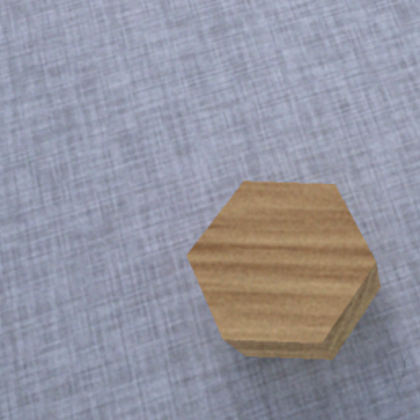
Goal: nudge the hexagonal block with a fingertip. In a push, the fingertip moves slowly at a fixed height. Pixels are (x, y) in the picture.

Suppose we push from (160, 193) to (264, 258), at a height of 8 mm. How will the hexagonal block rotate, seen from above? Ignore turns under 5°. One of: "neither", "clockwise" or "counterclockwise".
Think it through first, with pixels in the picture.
In the picture, it goes mostly right.
The center of mass is at (289, 272). Projected to the push's height, it's at (291, 276).
The push's line passes through the center of mass.
Pushing right, through the center of mass, slides it with almost no turn.
Answer: neither
